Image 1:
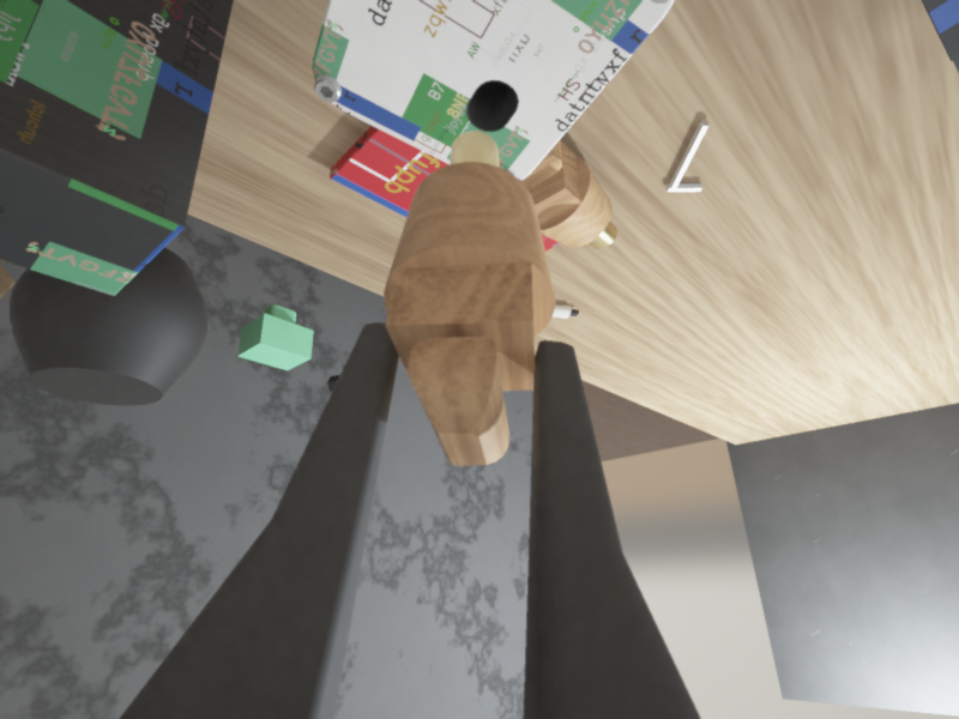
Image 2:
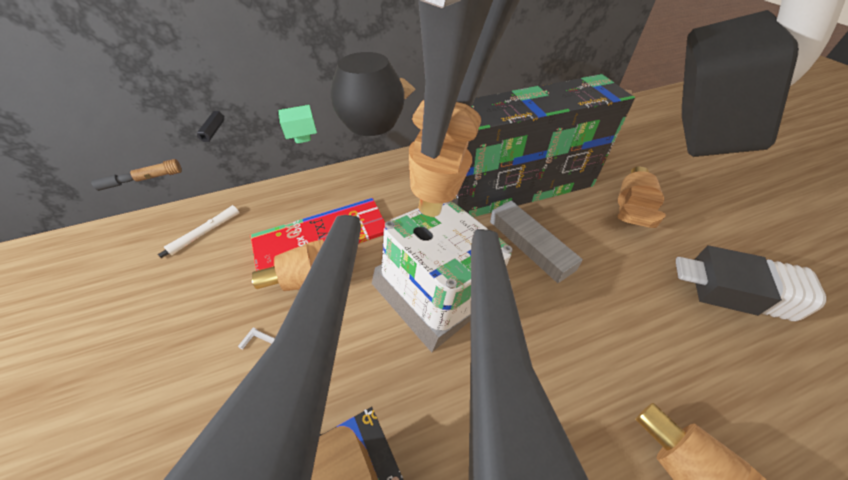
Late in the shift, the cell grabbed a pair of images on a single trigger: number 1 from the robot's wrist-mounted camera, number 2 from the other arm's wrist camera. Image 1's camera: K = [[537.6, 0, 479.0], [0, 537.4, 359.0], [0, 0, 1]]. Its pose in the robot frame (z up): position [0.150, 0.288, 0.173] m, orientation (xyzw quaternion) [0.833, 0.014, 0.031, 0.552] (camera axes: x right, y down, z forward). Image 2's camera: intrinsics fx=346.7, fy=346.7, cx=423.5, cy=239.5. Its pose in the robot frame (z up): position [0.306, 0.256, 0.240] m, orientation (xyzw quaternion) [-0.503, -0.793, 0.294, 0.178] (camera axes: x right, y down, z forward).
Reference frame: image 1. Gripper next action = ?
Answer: Tilt the held component's rear end 5° left and 3° away from the camera, pivoting on its tip. Twist it 34° clockwise, as seen from its rear end. Shift the held component 2 mm right and 1 mm away from the camera. Then guide it straight in.
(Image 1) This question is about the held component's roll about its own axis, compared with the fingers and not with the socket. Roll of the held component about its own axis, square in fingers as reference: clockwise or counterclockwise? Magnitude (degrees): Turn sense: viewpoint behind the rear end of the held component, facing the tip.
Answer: 10° counterclockwise
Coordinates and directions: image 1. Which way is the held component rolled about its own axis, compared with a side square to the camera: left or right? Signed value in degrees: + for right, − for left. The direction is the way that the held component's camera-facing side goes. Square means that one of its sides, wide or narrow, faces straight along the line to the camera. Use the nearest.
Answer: -8
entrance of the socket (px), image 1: x=491, y=107
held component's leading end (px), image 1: x=475, y=157
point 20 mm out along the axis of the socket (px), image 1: x=482, y=161
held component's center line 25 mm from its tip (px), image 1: x=472, y=234
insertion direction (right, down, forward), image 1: [0.12, -0.88, 0.46]
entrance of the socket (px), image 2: x=423, y=233
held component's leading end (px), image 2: x=429, y=210
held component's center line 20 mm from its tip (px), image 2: x=434, y=187
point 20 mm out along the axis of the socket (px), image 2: x=426, y=211
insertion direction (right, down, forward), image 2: [-0.13, 0.72, 0.68]
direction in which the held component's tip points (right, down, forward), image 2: [-0.13, 0.64, 0.75]
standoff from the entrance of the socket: 20 mm
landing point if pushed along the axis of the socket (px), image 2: x=425, y=232
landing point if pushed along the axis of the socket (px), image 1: x=485, y=102
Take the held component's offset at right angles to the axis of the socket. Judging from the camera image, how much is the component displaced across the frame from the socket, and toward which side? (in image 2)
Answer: 2 mm toward the right
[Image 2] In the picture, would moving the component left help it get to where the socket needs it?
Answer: Yes
